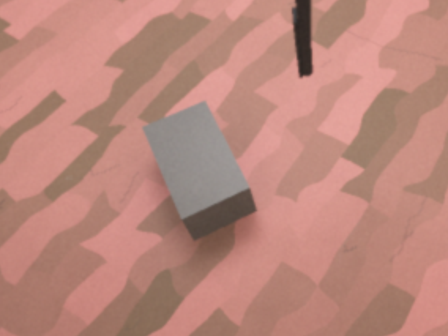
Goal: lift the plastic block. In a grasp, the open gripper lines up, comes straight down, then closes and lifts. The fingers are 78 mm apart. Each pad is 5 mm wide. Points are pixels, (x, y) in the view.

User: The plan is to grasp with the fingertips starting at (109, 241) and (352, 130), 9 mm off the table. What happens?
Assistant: It's held firmly, and lifts cleanly.
